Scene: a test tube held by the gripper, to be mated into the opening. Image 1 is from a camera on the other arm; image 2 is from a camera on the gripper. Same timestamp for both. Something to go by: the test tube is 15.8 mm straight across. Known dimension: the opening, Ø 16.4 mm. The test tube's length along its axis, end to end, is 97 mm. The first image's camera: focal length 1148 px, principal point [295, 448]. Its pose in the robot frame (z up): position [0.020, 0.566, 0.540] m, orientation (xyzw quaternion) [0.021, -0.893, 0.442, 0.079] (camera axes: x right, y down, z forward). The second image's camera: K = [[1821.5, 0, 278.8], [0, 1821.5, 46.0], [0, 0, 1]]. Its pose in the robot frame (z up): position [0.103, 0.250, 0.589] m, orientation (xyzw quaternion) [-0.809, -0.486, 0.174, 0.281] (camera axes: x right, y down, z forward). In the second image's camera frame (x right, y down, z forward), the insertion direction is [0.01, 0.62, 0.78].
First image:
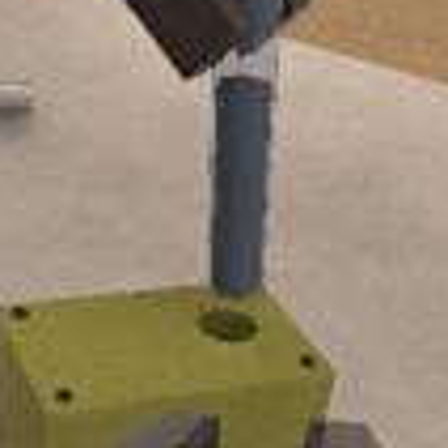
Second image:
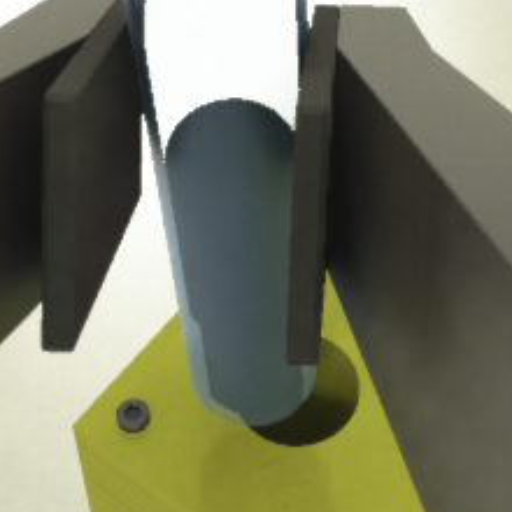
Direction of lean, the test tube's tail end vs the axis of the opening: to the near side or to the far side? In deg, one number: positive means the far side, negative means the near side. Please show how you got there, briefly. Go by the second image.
Bottom at [253, 368]
50 mm back along its center line: [234, 176]
If it were straight, that would be at [244, 131]
The difference has a component of 43.3 px to the near side
At about 8.02 px/mm, that's 43.3 / 8.02 = 5.4 mm
Its tail end leans asin(5.4 / 50) = 6° that way, so its bottom points to the far side
Answer: -6
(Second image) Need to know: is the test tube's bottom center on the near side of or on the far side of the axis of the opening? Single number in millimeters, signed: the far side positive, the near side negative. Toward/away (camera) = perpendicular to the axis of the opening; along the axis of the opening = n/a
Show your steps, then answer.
The second image: bottom at [253, 368], opening at [296, 388]
The first image: bottom at [235, 290], opening at [226, 325]
Let g be the gap along the axis, d the offset away from the second image's camera, and s the offset to the right in the second image
s ≈ -5.3 mm
In the second image it looks 2.4 mm out along the axis: 0.47 g + 0.88 d + 0.02 s = 2.4
In the first image it looks 9.5 mm out along the axis: 0.85 g - 0.2 d - 0.48 s = 9.5
Solving: g = 7.9 mm, d = -1.4 mm
Answer: -1.4
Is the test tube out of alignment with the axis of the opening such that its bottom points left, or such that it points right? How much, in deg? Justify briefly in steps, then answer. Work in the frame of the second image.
Bottom at [253, 368]
50 mm back along its center line: [234, 176]
If it were straight, that would be at [244, 131]
The difference has a component of 10.4 px left
At about 9.81 px/mm, that's 10.4 / 9.81 = 1.1 mm
Its tail end leans asin(1.1 / 50) = 1° that way, so its bottom points right
Answer: 1 deg right
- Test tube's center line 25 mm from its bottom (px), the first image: [239, 200]
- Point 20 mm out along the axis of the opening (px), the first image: [236, 258]
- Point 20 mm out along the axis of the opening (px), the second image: [296, 307]
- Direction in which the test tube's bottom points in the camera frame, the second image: [0.03, 0.54, 0.84]
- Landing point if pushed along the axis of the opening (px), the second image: [254, 398]
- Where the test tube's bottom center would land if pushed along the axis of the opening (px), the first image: [231, 315]
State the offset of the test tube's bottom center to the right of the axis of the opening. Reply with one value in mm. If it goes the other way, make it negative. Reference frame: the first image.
0.9
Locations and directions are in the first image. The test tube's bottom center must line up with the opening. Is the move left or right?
Left
